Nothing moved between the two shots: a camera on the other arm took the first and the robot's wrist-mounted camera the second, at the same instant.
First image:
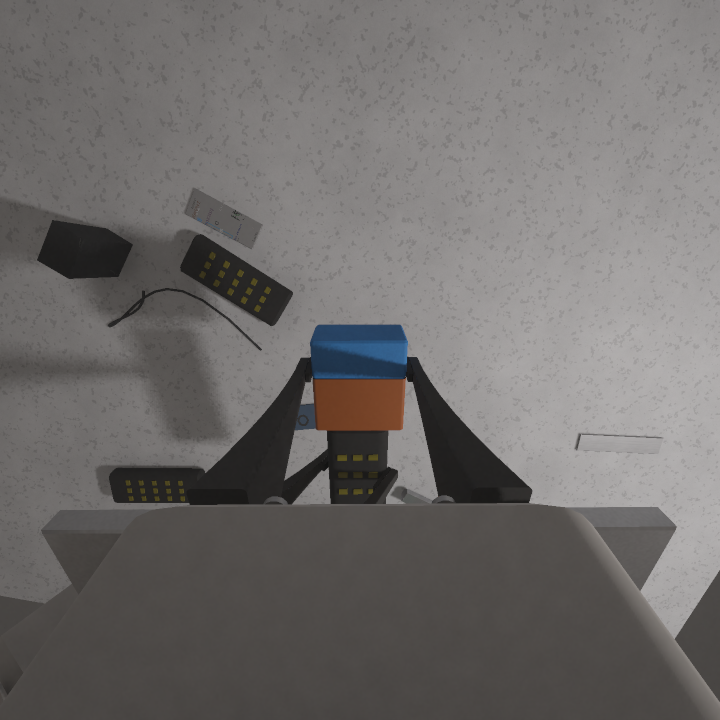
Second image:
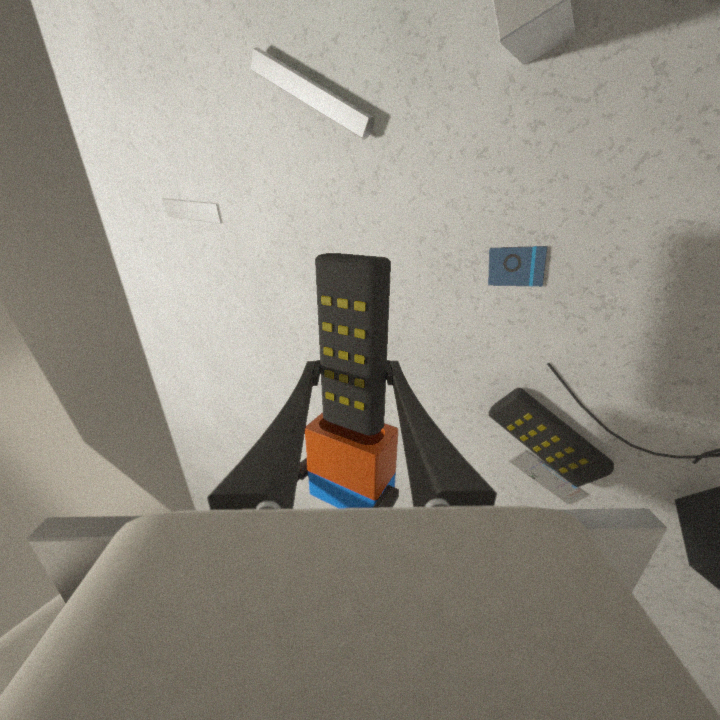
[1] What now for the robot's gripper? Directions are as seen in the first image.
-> It's lined up and straight, so guide it straight in.
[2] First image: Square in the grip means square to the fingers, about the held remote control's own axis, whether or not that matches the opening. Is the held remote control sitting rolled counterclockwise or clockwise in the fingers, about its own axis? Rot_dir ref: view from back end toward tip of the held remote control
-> Clockwise
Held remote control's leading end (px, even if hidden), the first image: (357, 422)
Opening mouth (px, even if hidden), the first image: (359, 416)
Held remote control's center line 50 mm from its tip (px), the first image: (358, 493)
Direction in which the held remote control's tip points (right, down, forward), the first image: [0.00, -0.92, -0.40]
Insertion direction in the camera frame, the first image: [0.00, -0.92, -0.40]
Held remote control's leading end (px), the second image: (353, 421)
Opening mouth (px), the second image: (351, 427)
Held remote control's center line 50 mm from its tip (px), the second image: (352, 331)
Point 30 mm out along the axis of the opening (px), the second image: (351, 377)
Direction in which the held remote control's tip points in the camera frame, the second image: [0.00, 0.91, 0.42]
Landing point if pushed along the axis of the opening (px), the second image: (353, 428)
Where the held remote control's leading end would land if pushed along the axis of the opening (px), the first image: (357, 416)
